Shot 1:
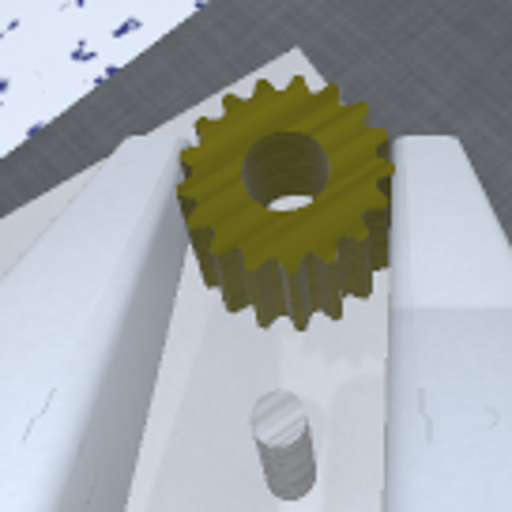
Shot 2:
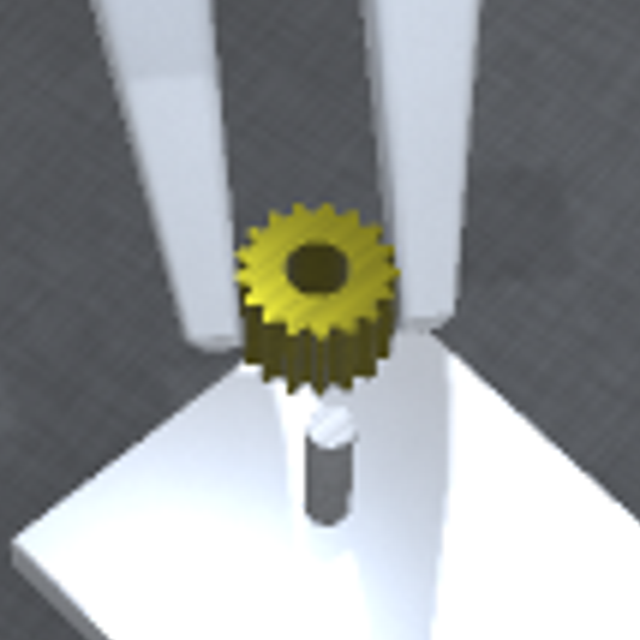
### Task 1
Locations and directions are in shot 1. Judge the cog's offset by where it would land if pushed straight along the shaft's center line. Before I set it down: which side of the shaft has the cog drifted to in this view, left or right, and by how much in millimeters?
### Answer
Right, 5.6 millimeters

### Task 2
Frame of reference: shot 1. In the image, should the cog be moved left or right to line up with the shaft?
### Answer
Left

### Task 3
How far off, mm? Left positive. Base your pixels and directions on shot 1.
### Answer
-5.6 mm

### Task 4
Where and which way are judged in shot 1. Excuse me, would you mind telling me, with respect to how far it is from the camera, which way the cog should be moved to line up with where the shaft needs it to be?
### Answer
Nearer the camera
